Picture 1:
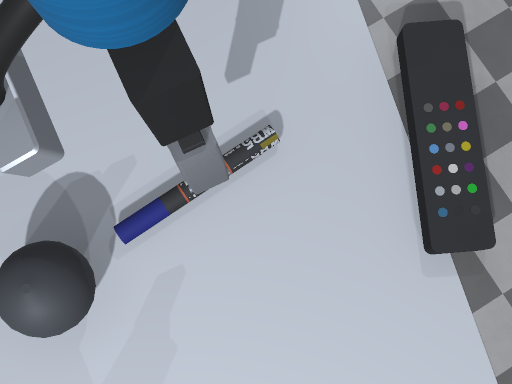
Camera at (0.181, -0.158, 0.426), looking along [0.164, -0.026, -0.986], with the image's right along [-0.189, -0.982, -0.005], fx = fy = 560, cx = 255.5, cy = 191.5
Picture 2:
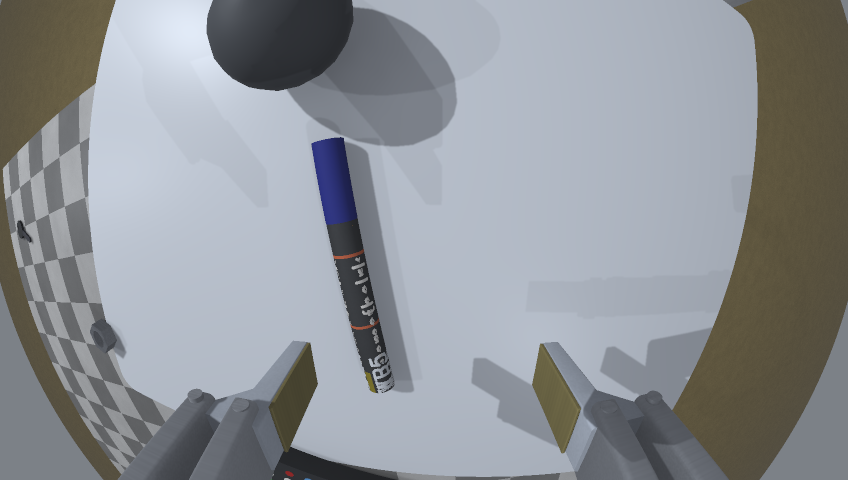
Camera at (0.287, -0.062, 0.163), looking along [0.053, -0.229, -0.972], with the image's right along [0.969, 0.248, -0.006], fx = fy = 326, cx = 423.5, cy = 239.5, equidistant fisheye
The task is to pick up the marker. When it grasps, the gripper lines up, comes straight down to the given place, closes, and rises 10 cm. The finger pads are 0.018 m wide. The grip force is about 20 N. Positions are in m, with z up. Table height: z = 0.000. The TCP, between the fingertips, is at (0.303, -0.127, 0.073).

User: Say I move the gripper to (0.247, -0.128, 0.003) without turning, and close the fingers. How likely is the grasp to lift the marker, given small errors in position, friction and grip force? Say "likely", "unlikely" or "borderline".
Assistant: likely
